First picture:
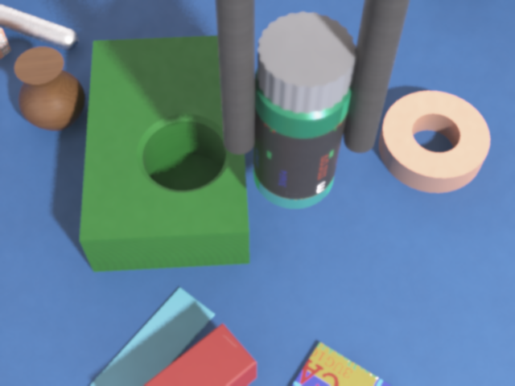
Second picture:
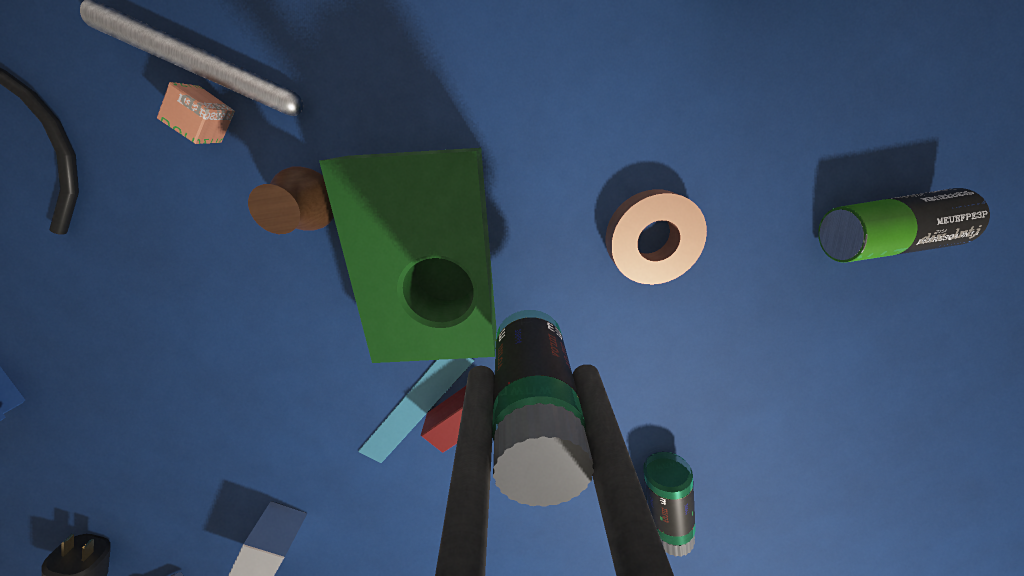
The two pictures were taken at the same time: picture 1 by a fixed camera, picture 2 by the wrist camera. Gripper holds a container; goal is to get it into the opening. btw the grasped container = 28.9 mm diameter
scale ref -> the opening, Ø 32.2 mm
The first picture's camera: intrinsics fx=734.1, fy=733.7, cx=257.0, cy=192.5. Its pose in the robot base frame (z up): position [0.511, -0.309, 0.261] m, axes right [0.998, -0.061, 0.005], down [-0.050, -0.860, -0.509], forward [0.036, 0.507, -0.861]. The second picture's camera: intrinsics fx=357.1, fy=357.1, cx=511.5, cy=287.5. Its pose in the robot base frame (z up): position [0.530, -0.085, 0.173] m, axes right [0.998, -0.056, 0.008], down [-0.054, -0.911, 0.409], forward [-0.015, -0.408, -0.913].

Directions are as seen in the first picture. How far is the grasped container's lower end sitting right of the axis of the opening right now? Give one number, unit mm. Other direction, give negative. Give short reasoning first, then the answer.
Leading end at x=293, y=176, opening at x=183, y=151
Gap along the axis ≈ 9.3 mm
Pushed straight in, it lands at x=292, y=189
Its miss has a component of 106.8 px right
Scale that way ≈ 2.65 px/mm
Offset = 106.8 / 2.65 = 40.3 mm
Answer: 40.3
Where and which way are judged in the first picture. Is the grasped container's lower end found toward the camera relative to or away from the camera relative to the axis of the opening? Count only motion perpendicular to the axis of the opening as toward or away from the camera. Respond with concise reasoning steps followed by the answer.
The first picture: leading end at x=293, y=176, opening at x=183, y=151
The second picture: leading end at x=528, y=336, opening at x=437, y=293
Let g be the gap along the axis, d the offset away from the first picture's camera, and s the offset to the right in the first picture
s ≈ 40.2 mm
In the first picture it looks -14.1 mm out along the axis: 0.56 g + 0.82 d - 0.1 s = -14.1
In the second picture it looks 2.2 mm out along the axis: 0.46 g - 0.79 d - 0.41 s = 2.2
Solving: g = 9.0 mm, d = -18.4 mm
Answer: toward
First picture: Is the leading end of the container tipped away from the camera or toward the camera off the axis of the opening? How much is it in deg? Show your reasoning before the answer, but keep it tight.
Leading end at x=293, y=176
50 mm back along its center line: x=302, y=90
If it were straight, that would be at x=301, y=88
The difference has a component of 1.5 px toward the camera
At about 2.63 px/mm, that's 1.5 / 2.63 = 0.6 mm
Its back end leans asin(0.6 / 50) = 1° that way, so its leading end points away from the camera
Answer: away, 1°
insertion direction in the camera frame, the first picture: [-0.01, 0.51, 0.86]
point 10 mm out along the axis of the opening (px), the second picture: x=433, y=303
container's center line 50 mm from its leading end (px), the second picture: x=537, y=420
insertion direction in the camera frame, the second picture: [-0.01, -0.41, 0.91]
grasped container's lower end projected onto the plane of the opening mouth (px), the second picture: x=527, y=325
